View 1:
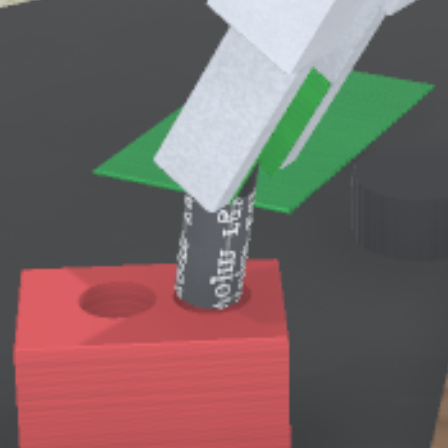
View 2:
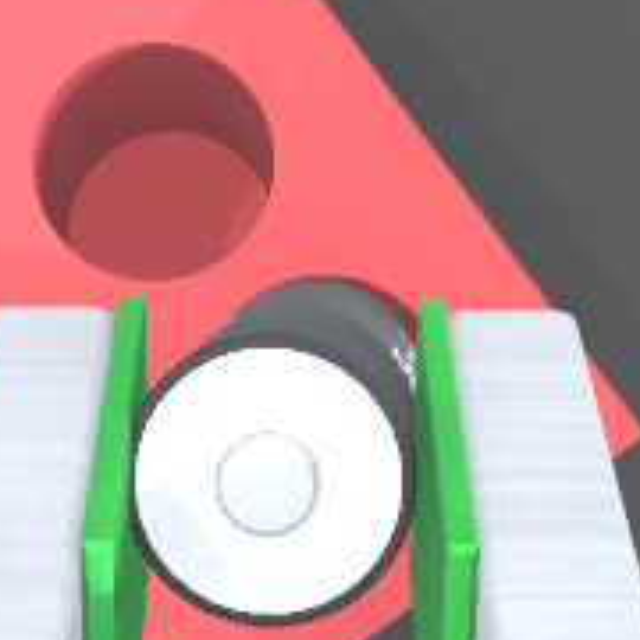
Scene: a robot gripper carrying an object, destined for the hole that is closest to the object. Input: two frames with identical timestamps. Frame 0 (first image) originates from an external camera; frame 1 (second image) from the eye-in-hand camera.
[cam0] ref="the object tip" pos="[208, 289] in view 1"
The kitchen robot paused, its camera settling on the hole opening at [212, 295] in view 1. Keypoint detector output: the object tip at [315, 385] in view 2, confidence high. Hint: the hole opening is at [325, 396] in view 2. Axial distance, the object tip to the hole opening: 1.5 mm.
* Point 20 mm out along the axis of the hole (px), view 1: [209, 210]
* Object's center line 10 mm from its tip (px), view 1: [213, 251]
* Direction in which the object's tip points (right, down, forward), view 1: [-0.13, 0.86, 0.49]
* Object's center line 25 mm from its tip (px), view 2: [296, 425]
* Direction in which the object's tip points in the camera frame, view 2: [0.06, -0.10, 0.99]
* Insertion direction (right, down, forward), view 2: [0.00, 0.10, 0.99]
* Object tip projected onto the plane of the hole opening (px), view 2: [315, 388]
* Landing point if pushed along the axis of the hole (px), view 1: [208, 296]
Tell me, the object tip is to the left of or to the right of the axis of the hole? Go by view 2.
Left
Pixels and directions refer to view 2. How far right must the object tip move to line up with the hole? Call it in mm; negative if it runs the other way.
+0.7
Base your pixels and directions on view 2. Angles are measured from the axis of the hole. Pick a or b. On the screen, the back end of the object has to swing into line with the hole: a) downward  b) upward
b
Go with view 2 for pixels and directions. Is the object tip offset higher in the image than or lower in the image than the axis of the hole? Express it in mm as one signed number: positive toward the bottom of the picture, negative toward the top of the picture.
-0.5
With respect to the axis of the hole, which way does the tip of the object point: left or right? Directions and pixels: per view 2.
Right
